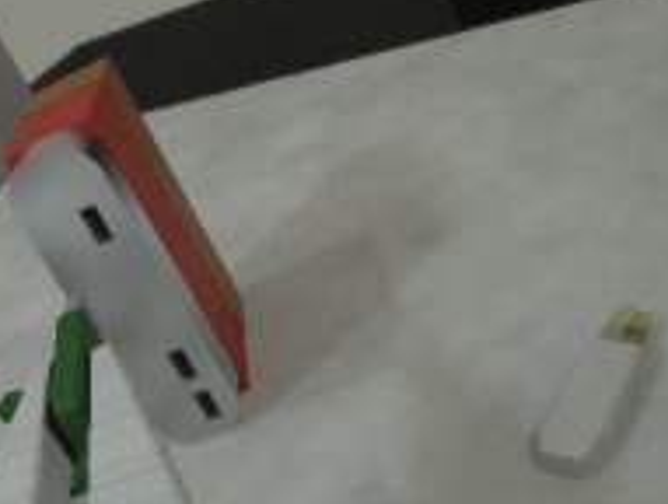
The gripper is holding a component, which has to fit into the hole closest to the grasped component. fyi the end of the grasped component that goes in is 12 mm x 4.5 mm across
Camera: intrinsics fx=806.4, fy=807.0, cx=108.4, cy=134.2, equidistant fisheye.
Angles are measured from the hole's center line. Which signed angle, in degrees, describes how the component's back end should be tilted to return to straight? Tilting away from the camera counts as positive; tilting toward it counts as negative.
+3.7°

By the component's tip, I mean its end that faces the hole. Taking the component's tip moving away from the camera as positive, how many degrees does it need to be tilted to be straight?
-3.7°

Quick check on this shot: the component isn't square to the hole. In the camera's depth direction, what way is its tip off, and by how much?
Away from the camera, 3.7°

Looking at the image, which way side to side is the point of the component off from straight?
Left

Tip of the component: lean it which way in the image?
Right

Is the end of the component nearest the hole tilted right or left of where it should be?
left

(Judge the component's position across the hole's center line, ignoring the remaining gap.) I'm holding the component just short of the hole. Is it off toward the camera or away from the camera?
It's off away from the camera.
